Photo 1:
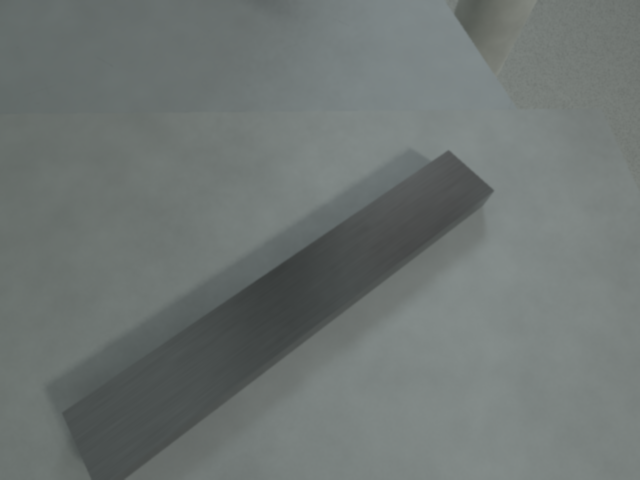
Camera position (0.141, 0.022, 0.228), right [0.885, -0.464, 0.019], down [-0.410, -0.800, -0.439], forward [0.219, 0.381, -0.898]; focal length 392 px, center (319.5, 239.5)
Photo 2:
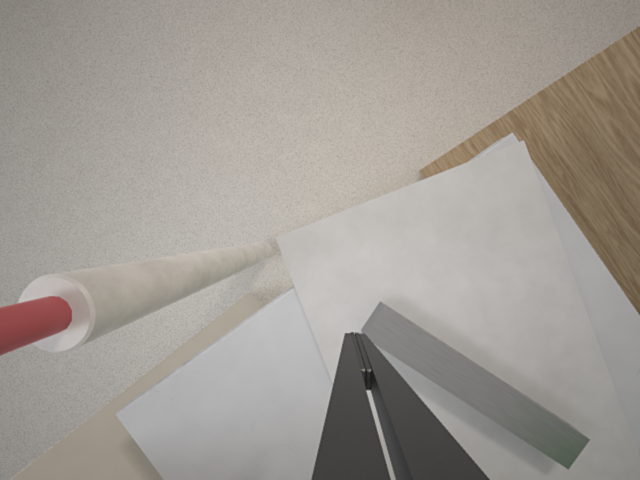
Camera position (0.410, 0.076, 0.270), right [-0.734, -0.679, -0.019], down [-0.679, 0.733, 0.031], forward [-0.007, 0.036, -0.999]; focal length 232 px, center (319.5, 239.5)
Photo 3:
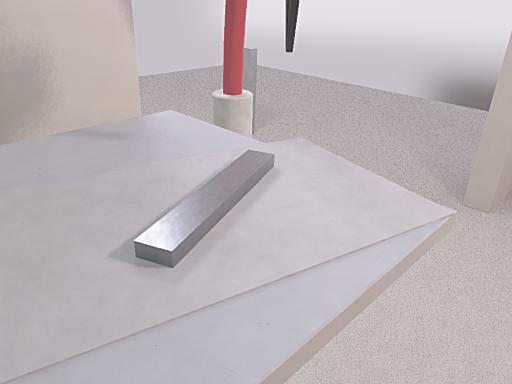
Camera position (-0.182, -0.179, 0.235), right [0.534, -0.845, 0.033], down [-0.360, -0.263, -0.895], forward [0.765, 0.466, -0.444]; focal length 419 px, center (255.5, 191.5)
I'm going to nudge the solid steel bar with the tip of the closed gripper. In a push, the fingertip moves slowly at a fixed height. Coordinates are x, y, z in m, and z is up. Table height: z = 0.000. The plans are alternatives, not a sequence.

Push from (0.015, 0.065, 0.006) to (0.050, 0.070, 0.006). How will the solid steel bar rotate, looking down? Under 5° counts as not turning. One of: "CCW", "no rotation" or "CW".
no rotation

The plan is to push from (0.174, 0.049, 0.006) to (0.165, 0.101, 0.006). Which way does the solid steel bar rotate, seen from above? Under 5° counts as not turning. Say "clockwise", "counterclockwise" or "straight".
clockwise

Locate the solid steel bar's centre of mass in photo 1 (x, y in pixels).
(308, 291)

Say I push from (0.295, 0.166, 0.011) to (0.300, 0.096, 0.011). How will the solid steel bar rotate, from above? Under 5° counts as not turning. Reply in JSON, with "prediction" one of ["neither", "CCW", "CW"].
{"prediction": "CW"}

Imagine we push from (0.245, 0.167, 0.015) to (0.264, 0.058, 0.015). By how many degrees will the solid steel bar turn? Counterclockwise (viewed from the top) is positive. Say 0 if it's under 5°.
-25

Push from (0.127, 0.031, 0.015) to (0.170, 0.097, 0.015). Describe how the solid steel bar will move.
It slides, and turns clockwise by about 10° (seen from above).

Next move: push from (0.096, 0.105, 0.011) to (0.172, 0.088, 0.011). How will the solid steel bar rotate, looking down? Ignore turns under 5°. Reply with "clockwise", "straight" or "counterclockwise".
counterclockwise

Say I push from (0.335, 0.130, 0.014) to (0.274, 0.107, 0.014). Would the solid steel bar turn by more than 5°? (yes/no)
no

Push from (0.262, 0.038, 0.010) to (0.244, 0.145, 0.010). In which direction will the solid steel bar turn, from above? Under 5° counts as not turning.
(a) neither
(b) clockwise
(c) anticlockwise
c

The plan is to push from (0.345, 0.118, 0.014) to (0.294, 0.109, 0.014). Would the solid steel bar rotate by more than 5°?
No.

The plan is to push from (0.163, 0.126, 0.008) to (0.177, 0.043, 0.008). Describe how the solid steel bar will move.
It slides, and turns counterclockwise by about 30° (seen from above).

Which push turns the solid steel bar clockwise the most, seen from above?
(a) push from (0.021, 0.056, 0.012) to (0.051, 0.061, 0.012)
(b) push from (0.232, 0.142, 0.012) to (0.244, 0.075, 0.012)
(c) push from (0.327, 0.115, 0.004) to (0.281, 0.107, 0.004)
(b)

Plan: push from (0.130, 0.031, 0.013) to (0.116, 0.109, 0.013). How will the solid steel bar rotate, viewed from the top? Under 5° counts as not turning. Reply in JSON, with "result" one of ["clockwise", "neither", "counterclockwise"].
{"result": "clockwise"}
